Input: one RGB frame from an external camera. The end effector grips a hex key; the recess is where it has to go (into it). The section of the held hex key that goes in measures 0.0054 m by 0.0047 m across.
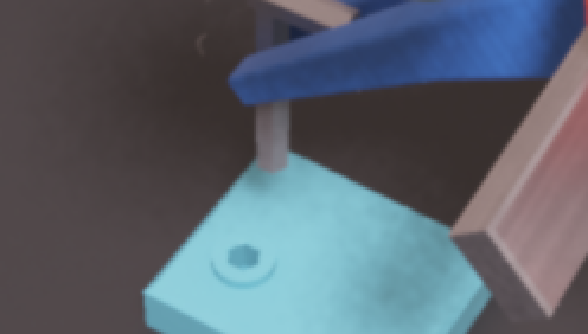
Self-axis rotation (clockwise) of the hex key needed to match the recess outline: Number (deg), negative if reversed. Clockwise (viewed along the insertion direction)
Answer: +2

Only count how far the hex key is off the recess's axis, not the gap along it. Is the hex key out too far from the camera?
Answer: No

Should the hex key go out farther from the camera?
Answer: Yes
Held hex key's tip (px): [272, 161]
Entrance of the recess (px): [243, 256]
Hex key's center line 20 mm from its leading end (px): [272, 71]
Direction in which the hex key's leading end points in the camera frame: [-0.07, 0.64, 0.76]
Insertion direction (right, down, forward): [-0.07, 0.64, 0.76]
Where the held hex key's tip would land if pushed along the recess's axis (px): [272, 271]
